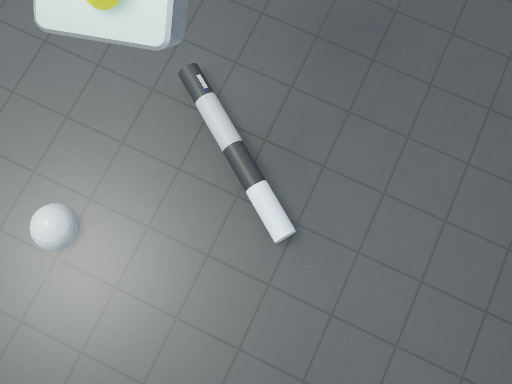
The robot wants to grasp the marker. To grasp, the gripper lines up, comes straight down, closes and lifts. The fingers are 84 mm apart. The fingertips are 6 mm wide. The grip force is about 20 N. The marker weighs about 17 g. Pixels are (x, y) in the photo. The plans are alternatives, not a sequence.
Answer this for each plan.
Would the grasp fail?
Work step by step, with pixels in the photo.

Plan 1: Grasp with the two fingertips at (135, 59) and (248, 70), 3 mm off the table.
Way in: clear.
The fingers overlap it by 10 mm from their tips.
They only catch its edge, so the first finger pushes it aside.
Answer: Yes.

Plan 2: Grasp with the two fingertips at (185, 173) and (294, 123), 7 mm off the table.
Way in: clear.
The fingers overlap it by 9 mm from their tips.
Width at the pads: 16 mm
Once gripped, the pads press on it head-on.
Weight: about 17 g
Center of mass: (235, 150), 0 mm horizontally from the middle of where it's gripped
The pads can hold that.
Answer: No.

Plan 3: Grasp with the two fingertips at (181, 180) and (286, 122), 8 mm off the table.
Way in: clear.
The fingers overlap it by 8 mm from their tips.
Width at the pads: 15 mm
Once gripped, the pads press on it about 5° from head-on.
Weight: about 17 g
Center of mass: (235, 150), 0 mm horizontally from the middle of where it's gripped
The pads can hold that.
Answer: No.

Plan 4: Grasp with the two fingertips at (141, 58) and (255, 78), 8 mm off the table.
Way in: clear.
The fingers overlap it by 8 mm from their tips.
They only catch its edge, so the first finger pushes it aside.
Answer: Yes.

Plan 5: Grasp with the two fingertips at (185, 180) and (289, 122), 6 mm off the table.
Way in: clear.
The fingers overlap it by 10 mm from their tips.
Width at the pads: 15 mm
Once gripped, the pads press on it head-on.
Weight: about 17 g
Center of mass: (235, 150), 1 mm horizontally from the middle of where it's gripped
The pads can hold that.
Answer: No.
